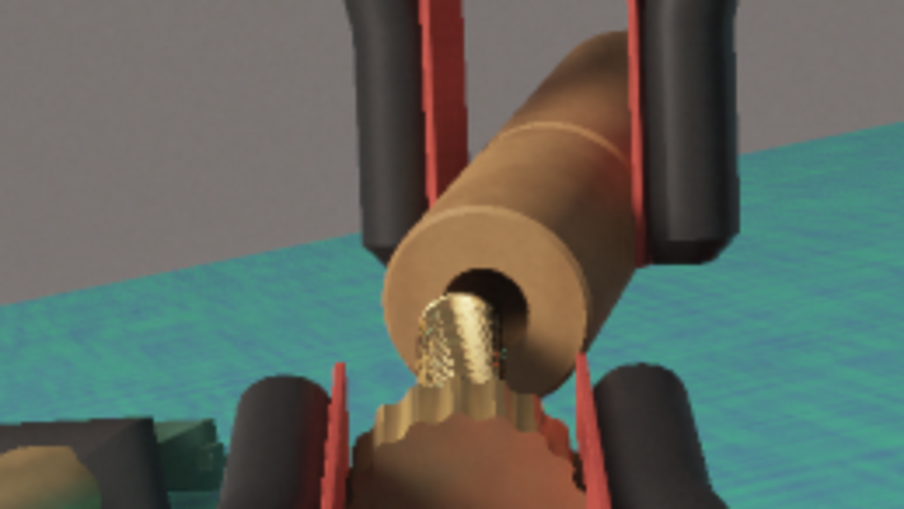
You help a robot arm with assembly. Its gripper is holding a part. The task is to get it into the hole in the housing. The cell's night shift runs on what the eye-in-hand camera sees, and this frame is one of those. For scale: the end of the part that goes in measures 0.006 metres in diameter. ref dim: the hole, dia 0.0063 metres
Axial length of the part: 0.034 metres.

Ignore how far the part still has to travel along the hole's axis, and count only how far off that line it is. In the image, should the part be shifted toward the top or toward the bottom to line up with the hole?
Toward the top
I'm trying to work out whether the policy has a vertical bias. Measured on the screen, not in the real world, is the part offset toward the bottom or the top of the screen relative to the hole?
Bottom
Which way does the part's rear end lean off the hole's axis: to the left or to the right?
Right
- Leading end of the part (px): [459, 331]
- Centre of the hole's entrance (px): [485, 310]
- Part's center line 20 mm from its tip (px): [463, 439]
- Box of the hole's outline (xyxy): [441, 267, 529, 353]
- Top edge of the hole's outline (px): [485, 267]
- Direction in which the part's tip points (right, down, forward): [-0.01, -0.34, 0.94]
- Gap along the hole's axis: 1 mm
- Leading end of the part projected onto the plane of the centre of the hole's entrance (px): [462, 327]
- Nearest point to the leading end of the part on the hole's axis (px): [482, 314]
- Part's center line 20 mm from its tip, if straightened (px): [379, 439]
